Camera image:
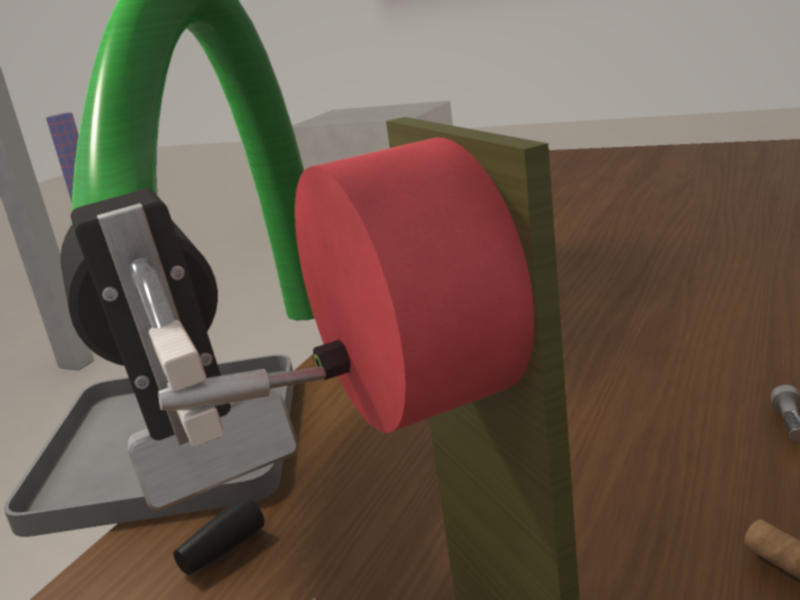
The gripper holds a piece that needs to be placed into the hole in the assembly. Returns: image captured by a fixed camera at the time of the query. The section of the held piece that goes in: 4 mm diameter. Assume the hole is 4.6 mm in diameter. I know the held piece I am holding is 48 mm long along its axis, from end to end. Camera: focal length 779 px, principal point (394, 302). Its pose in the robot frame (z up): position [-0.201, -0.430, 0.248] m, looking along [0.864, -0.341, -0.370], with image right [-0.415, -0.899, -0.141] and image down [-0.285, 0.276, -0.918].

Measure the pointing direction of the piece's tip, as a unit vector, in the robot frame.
[0.00, -0.99, -0.16]
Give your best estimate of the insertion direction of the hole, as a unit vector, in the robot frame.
[0.00, -1.00, 0.00]
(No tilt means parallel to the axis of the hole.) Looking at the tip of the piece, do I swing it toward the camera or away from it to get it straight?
Toward
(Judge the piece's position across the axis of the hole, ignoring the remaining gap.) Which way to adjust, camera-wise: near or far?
Far.
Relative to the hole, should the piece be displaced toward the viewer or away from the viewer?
Away from the viewer
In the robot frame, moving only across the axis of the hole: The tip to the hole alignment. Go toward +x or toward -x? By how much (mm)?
+x, 10.5 mm
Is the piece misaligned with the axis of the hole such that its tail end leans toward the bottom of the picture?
No
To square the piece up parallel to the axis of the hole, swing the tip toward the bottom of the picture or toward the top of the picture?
Up
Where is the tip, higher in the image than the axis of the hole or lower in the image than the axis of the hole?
Lower
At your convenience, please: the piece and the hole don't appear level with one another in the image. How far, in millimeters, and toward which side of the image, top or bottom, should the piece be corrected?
Toward the top, 3.0 mm
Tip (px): (324, 372)
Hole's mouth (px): (318, 364)
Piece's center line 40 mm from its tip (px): (189, 395)
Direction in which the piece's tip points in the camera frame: [0.91, -0.13, 0.40]
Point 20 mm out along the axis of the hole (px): (256, 384)
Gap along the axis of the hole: 1.4 mm
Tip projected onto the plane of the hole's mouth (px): (328, 371)
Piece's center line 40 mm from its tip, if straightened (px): (192, 415)
